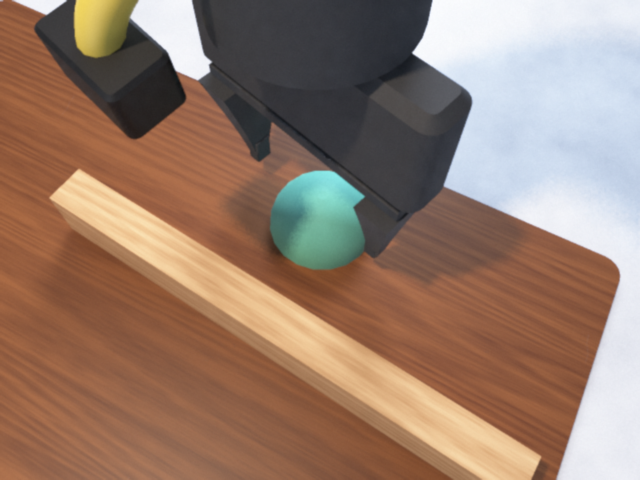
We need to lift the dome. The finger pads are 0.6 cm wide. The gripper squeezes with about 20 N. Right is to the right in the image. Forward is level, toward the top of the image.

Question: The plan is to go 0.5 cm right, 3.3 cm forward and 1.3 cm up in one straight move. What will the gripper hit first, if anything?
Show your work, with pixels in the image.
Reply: Path of the gripper's tip: (315, 199) to (325, 132)
Height above the table: 1.8 cm to 3.0 cm
Nothing is in the way.
Answer: Nothing
